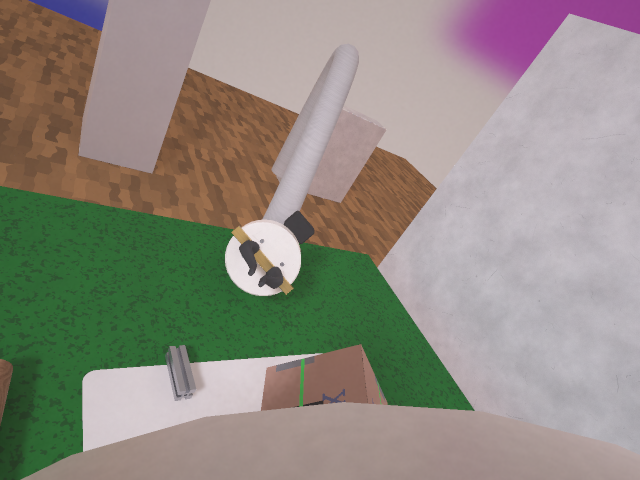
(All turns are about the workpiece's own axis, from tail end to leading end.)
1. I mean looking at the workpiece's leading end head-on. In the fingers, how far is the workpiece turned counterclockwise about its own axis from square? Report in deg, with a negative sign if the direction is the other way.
-19.5
